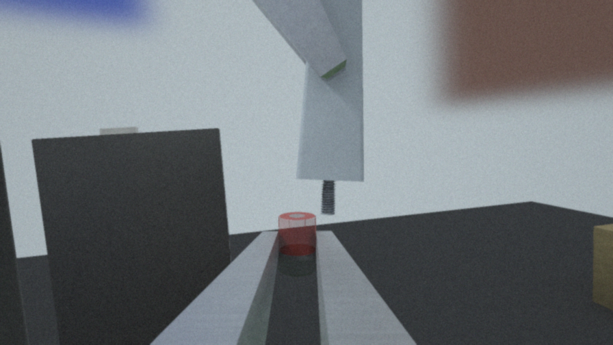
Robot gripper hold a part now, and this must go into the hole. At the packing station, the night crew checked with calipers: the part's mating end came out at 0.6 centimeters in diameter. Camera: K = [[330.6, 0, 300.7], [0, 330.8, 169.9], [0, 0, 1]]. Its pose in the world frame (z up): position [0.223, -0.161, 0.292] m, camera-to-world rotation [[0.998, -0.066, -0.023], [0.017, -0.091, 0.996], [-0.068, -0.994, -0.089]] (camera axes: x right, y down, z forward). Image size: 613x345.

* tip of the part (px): [327, 214]
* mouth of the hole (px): [297, 215]
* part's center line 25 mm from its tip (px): [330, 151]
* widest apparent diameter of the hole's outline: 16 px
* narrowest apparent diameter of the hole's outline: 4 px
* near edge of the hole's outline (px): [296, 217]
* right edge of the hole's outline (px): [305, 215]
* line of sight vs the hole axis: 77 degrees
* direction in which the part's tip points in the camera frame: [-0.04, 1.00, 0.02]
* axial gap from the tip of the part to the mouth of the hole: 3.2 mm
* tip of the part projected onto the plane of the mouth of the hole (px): [327, 222]
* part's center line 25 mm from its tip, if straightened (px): [327, 151]
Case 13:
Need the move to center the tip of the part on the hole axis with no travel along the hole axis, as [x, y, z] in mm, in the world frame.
[-12.5, 11.5, 0.7]
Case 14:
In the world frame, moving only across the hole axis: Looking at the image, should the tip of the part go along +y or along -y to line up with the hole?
+y
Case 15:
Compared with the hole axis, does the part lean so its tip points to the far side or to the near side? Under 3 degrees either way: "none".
near side
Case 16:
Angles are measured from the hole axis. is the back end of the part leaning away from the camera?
yes
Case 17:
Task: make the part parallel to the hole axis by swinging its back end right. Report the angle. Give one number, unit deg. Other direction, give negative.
-3
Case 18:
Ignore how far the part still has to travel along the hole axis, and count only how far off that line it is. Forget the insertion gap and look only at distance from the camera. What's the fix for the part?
Move it away from the camera.
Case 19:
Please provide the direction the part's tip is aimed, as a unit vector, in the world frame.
[-0.10, -0.07, -0.99]
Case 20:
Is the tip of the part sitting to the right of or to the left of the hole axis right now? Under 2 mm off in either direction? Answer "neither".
right
